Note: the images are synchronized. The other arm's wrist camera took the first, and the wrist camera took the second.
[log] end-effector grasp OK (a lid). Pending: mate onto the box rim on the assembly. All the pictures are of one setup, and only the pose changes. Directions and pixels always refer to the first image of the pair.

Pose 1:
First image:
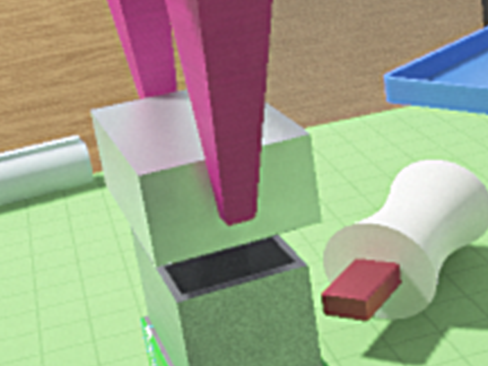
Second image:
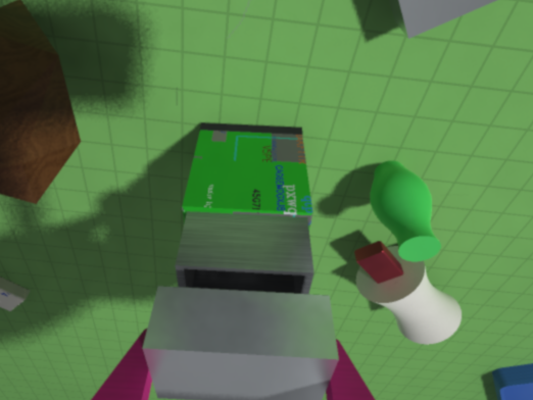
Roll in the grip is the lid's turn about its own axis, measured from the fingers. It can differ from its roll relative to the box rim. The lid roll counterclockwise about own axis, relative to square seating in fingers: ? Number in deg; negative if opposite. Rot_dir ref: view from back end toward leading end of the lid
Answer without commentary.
0.0
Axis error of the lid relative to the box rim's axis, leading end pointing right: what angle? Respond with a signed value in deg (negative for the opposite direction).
0.0
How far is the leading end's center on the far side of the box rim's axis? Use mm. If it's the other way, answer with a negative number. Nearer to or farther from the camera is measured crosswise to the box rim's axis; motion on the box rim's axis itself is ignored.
0.0
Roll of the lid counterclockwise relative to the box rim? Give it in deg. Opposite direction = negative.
0.0
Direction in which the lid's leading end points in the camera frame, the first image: [0.12, 0.93, 0.34]

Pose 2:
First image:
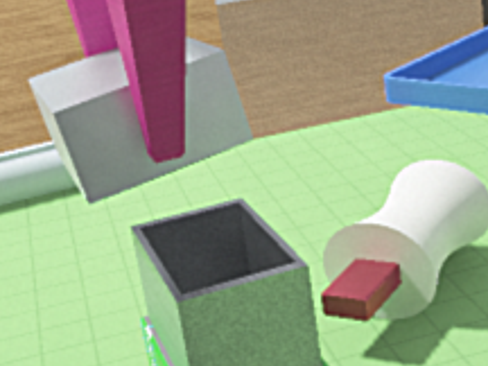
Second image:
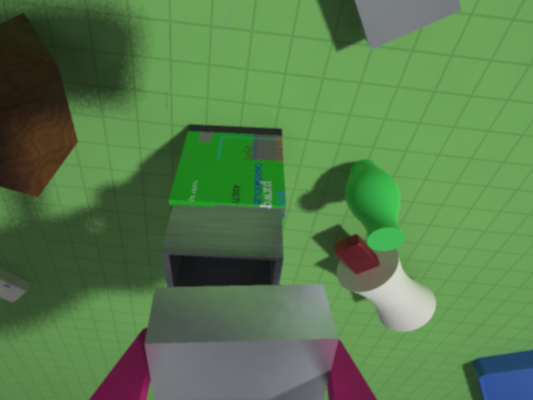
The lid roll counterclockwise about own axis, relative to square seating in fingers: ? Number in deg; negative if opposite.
+0.4
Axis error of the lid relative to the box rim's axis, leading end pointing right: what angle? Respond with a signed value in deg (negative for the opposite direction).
+9.2
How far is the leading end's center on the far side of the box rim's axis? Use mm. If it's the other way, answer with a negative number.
+4.8
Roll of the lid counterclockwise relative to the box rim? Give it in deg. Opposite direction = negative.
0.0
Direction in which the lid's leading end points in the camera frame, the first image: [0.28, 0.91, 0.30]

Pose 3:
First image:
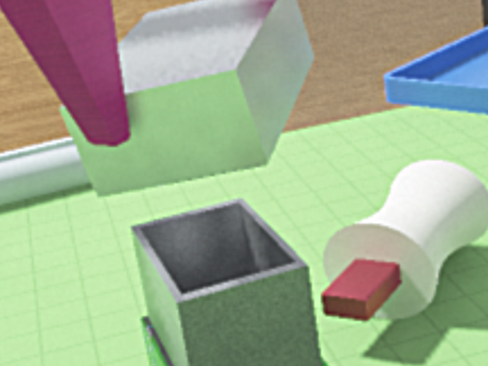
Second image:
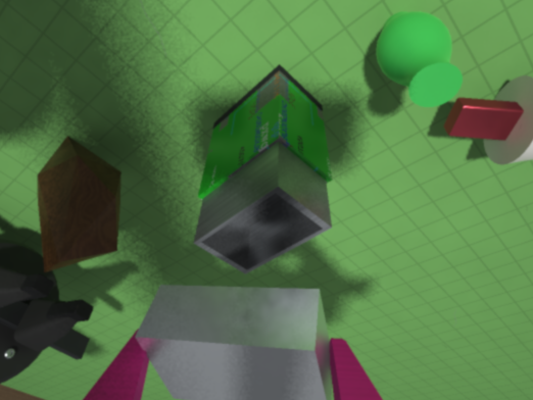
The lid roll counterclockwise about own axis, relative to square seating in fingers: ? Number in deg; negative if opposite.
+15.5
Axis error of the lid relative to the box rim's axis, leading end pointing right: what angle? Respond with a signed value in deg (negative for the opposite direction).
+10.2
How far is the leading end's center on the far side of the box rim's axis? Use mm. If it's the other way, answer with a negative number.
-5.5
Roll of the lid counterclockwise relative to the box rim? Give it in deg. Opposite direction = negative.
-32.2
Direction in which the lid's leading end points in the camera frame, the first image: [0.28, 0.87, 0.41]

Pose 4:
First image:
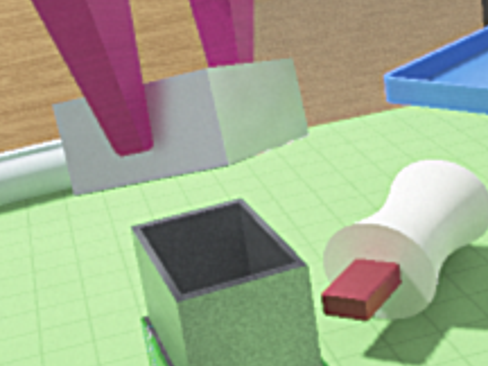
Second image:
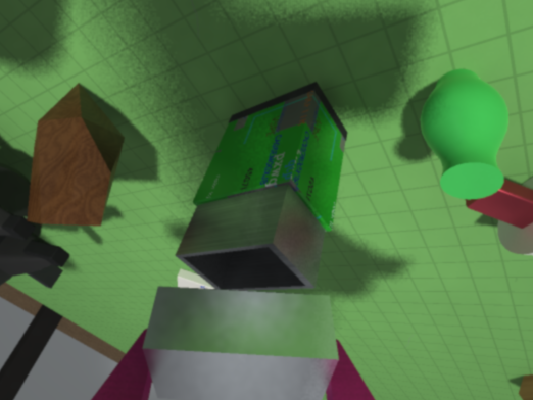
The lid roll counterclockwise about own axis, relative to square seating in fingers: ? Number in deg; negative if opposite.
0.0
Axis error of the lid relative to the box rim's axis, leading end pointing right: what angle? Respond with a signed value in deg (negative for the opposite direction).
+3.1
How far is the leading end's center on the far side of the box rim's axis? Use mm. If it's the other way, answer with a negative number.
+4.4
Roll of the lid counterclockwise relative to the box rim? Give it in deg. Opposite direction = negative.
-36.4
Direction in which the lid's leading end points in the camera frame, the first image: [0.21, 0.97, 0.08]

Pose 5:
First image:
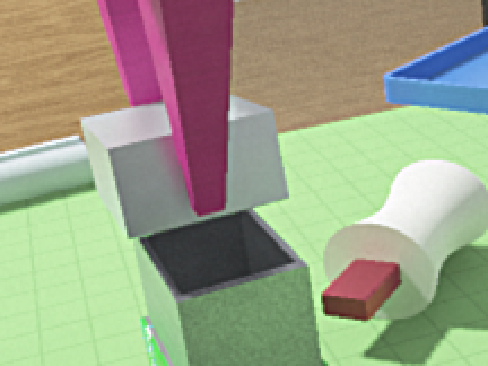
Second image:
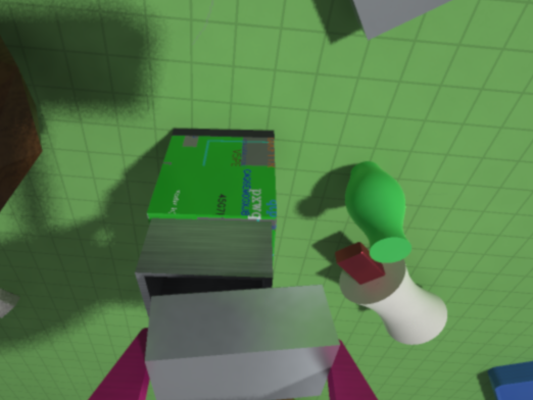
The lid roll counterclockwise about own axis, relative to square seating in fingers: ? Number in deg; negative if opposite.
0.0
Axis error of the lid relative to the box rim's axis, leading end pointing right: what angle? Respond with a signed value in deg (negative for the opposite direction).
+1.8
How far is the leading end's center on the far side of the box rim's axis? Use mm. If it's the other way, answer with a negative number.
+9.2
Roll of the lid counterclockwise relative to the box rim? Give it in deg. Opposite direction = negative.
-1.6
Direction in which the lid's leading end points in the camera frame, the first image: [0.17, 0.96, 0.22]

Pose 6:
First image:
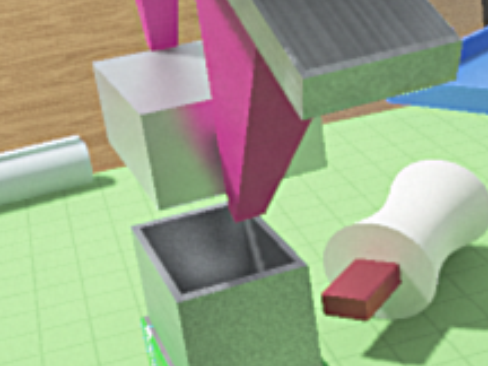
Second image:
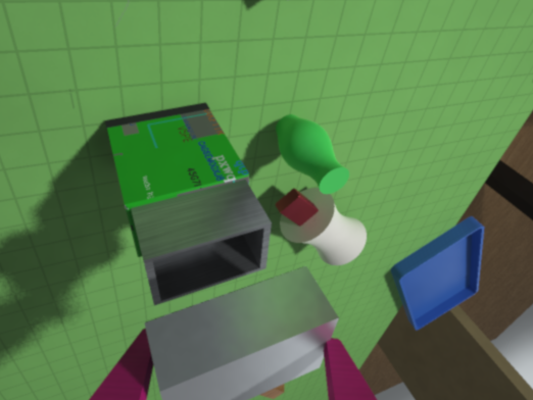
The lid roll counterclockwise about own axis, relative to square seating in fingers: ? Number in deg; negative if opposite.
-0.2
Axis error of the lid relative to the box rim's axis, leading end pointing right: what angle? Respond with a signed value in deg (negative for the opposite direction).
+0.2
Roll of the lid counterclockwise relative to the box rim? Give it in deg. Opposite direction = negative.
-0.1
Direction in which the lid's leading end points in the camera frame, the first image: [0.12, 0.94, 0.33]
